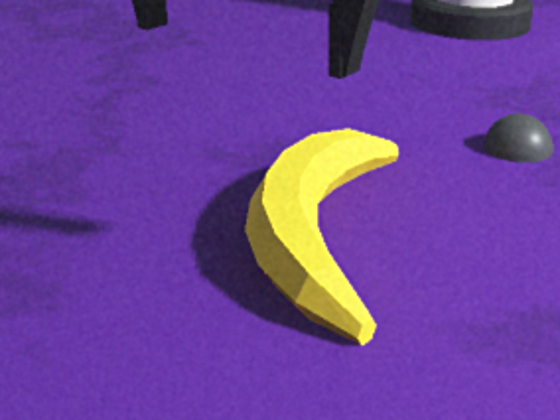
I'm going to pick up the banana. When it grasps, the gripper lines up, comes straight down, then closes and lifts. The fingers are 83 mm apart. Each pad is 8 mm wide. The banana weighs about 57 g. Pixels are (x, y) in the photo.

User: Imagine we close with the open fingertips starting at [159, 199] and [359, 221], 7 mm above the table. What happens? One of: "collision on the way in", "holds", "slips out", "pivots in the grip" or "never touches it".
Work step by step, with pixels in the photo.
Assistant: Way in: clear.
The fingers overlap it by 16 mm from their tips.
Width at the pads: 27 mm
Once gripped, the pads press on it head-on.
Weight: about 57 g
Center of mass: [308, 205], 10 mm horizontally from the middle of where it's gripped
The pads can hold that.
Answer: holds
